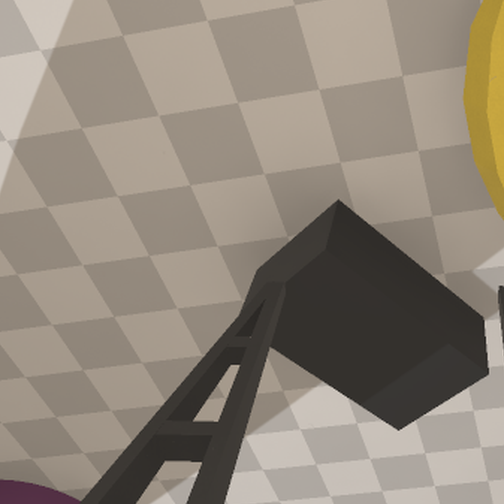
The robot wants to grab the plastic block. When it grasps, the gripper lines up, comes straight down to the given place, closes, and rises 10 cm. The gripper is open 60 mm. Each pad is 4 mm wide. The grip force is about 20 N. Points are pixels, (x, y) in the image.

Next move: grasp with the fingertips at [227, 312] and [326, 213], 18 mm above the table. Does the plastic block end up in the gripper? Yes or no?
No
